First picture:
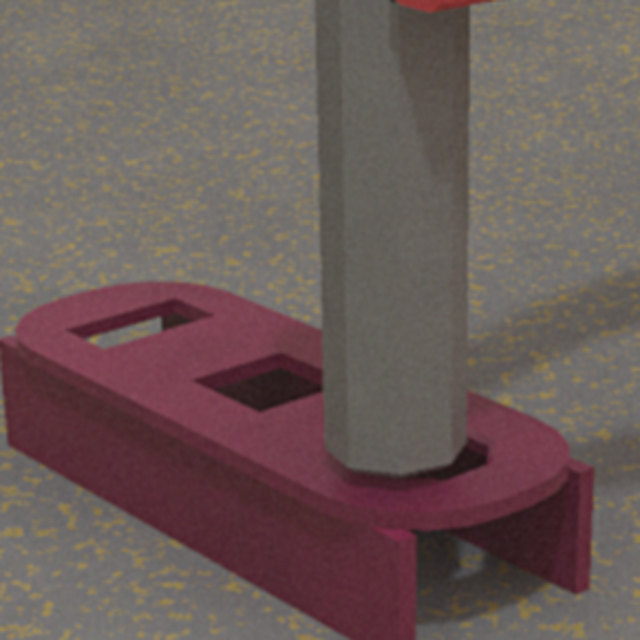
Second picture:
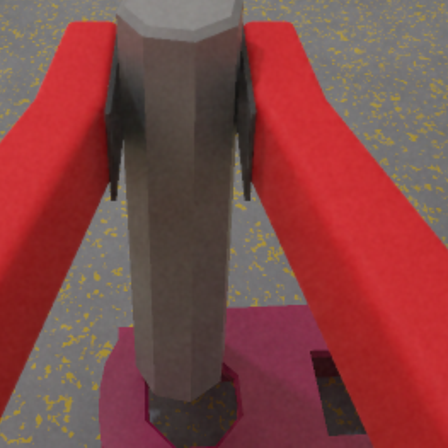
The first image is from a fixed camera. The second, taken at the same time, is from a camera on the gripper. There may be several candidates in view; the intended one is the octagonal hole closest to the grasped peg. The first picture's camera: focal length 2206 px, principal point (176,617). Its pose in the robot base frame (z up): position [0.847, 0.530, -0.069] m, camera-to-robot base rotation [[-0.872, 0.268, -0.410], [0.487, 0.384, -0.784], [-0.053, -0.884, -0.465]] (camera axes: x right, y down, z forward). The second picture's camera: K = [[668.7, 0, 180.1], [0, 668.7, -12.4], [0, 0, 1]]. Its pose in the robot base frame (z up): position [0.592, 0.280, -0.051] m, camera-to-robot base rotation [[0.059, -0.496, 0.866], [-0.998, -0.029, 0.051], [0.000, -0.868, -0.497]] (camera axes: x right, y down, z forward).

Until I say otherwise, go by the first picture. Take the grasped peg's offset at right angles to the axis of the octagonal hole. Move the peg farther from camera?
Yes
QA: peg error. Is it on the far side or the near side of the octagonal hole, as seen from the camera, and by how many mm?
Near side, 6.4 mm
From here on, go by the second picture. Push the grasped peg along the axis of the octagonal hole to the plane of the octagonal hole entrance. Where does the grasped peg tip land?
(180,365)
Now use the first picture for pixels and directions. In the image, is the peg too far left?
Yes
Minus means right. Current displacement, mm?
3.9 mm
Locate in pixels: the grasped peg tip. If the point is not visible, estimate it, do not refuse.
(395,452)
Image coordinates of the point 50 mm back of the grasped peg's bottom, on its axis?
(393,111)
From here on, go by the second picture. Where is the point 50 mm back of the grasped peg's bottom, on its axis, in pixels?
(180,202)
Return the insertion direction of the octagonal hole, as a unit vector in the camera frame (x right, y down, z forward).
[0.00, 0.87, 0.50]
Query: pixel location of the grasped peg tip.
(180,359)
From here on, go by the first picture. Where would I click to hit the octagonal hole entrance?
(422,449)
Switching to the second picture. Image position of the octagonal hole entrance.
(193,397)
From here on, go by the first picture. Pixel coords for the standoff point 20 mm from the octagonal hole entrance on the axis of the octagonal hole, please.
(422,321)
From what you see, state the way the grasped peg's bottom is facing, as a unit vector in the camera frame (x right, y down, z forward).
[0.05, 0.88, 0.47]
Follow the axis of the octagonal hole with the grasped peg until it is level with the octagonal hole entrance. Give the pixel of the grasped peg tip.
(395,467)
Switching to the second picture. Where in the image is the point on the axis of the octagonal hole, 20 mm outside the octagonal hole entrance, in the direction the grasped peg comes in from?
(194,341)
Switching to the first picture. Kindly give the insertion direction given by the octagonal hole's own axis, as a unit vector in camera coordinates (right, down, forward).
[0.05, 0.88, 0.47]
